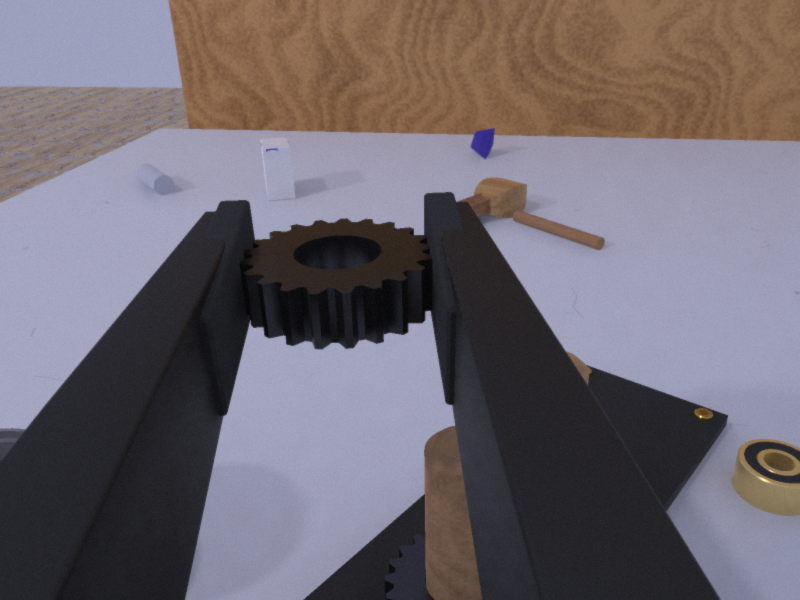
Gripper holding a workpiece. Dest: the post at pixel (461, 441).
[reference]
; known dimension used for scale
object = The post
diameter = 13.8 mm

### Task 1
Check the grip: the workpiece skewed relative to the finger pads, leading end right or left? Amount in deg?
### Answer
0°
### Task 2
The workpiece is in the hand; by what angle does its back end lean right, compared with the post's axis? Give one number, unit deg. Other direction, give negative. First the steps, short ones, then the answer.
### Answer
Leading end at (341, 301)
10 mm back along its center line: (337, 245)
If it were straight, that would be at (337, 245)
The difference has a component of 0.0 px right
At about 6.28 px/mm, that's 0.0 / 6.28 = 0.0 mm
Its back end leans asin(0.0 / 10) = 0° that way
=> 0
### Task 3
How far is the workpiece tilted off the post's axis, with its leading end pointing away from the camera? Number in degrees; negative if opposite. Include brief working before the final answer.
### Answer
If it were straight, the workpiece would be seen about 63° from end-on
It's seen about 63° from end-on
Its back end leans 63 - 63 = 0°
=> 0
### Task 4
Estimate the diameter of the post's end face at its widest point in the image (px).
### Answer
54 px
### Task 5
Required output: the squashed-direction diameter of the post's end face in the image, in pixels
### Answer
33 px
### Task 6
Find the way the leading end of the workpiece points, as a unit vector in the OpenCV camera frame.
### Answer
[0.03, 0.89, 0.45]
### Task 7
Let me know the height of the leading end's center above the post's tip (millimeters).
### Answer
28.9 mm
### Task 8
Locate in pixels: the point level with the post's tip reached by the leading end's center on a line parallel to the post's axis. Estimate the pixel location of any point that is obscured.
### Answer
(351, 442)
